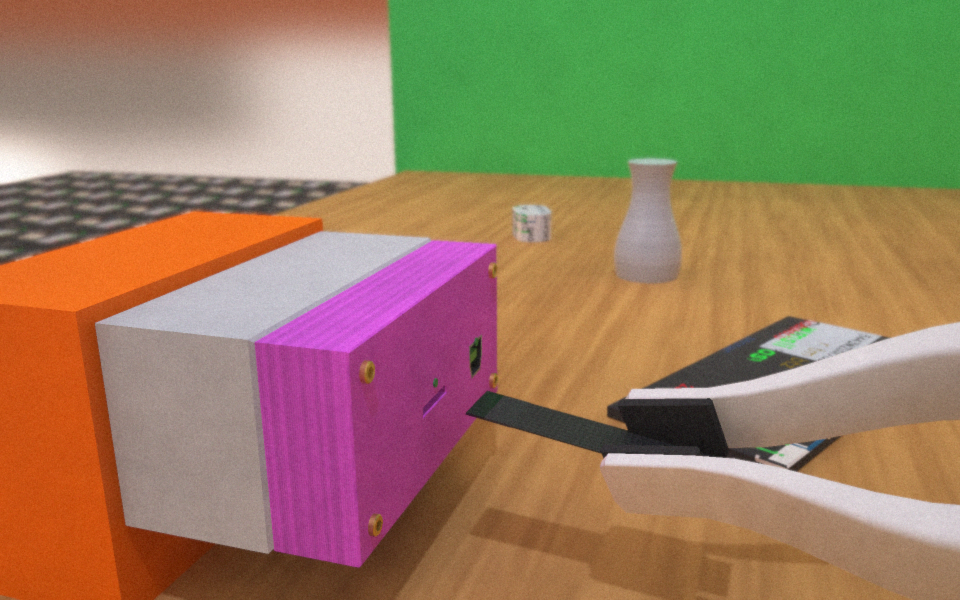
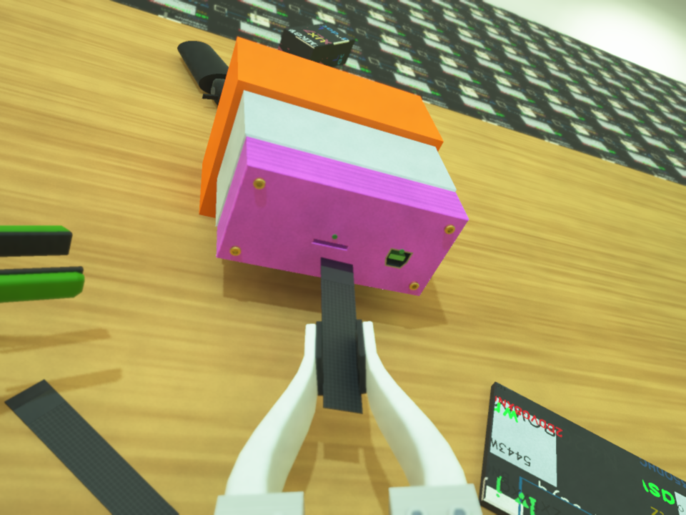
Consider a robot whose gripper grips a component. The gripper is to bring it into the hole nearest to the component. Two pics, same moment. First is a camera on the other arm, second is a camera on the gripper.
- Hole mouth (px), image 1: [435, 400]
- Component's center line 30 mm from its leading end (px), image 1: [615, 441]
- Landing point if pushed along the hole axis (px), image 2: [333, 244]
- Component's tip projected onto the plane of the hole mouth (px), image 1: [436, 397]
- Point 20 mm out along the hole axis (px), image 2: [338, 283]
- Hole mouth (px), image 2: [330, 244]

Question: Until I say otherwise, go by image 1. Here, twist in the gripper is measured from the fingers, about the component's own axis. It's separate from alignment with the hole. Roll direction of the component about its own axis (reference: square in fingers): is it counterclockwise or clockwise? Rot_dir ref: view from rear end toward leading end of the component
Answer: Clockwise
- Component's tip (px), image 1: [476, 402]
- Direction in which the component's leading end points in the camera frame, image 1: [-0.92, -0.22, 0.31]
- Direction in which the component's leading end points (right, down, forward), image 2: [-0.04, -0.74, 0.67]
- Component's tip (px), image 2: [336, 261]
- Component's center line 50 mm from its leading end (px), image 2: [342, 388]

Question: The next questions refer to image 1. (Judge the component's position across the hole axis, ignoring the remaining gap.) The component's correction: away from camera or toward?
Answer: Toward the camera.

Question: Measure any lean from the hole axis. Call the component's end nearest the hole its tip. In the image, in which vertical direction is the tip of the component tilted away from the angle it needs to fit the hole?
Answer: Up

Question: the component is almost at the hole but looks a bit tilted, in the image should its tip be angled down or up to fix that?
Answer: its tip should be angled down.

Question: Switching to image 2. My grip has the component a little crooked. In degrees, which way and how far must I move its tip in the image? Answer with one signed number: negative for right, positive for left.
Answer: 7°

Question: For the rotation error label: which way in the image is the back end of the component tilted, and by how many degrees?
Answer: Left, 7°
